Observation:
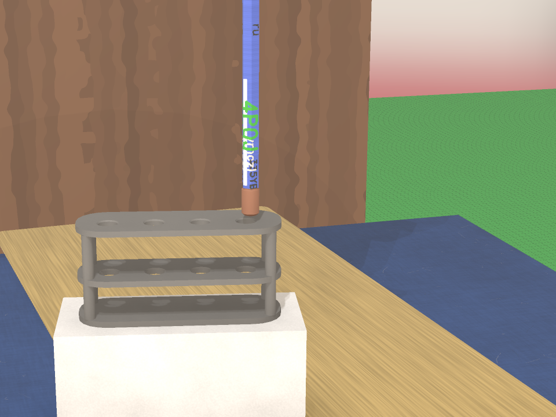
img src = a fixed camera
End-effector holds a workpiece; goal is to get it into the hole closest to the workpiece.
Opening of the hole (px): [246, 220]
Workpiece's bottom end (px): [250, 214]
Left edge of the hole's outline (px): [236, 220]
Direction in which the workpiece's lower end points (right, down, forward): [-0.01, 0.96, 0.27]
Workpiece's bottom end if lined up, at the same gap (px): [246, 214]
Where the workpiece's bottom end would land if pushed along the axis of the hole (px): [250, 220]
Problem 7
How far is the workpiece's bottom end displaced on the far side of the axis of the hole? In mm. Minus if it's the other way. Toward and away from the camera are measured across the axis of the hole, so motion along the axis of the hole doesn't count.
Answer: 0.5
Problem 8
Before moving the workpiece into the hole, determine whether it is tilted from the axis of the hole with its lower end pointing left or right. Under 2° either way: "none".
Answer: none
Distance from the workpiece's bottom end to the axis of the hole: 2.0 mm
